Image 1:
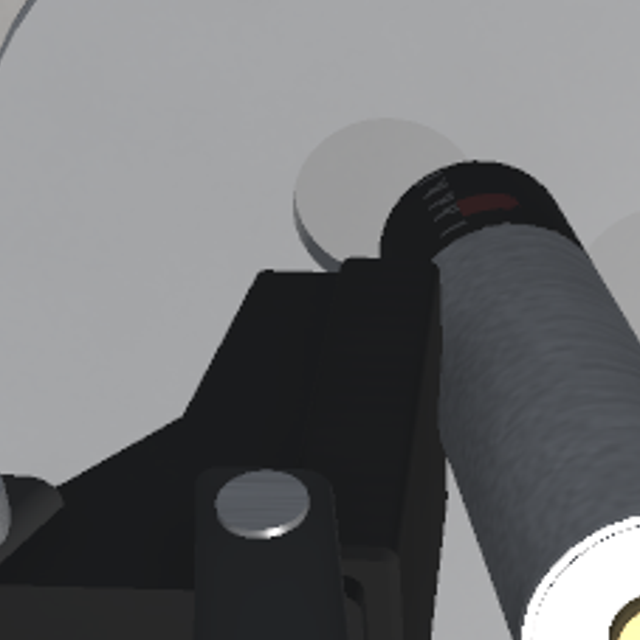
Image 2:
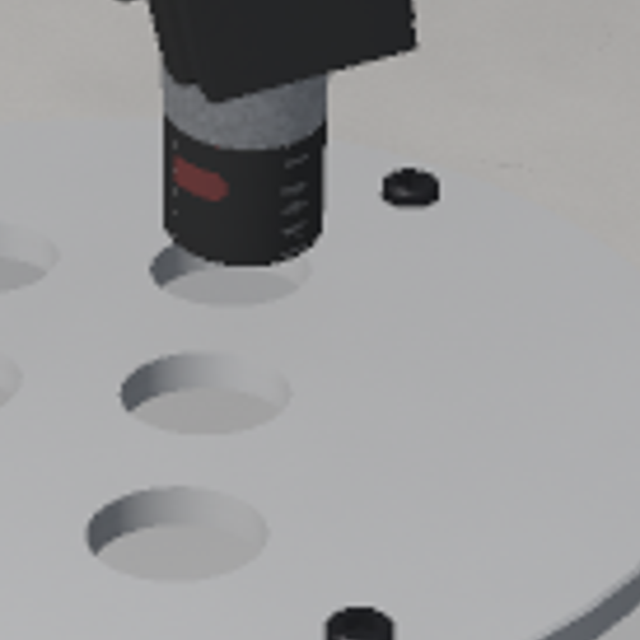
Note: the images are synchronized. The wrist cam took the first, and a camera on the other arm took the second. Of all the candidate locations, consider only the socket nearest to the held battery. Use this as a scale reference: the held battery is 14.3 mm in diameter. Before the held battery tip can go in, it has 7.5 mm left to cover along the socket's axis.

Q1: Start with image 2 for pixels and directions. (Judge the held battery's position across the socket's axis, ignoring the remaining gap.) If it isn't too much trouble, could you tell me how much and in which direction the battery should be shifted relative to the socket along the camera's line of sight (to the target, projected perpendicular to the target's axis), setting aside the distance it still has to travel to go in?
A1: 6.1 mm away from the camera
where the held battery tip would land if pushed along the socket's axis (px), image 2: x=244, y=299
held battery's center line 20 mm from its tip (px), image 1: x=530, y=368
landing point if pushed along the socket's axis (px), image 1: x=468, y=209
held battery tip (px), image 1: x=473, y=248
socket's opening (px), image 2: x=230, y=268
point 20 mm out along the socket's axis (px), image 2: x=225, y=65
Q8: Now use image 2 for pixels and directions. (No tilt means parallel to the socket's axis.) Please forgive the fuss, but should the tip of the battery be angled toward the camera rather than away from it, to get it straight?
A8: Yes
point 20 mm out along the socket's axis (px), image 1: x=392, y=320
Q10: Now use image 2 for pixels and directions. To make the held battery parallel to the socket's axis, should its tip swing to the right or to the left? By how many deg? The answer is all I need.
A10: 2° right
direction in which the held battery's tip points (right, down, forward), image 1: [-0.28, -0.50, 0.82]
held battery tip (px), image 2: x=243, y=224
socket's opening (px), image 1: x=388, y=208
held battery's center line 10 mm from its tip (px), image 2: x=244, y=127
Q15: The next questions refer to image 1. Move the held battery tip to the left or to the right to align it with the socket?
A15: left
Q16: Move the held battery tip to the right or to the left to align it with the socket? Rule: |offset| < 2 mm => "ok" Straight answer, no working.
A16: left
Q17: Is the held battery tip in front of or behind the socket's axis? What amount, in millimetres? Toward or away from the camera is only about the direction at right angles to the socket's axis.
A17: 0.5 mm behind
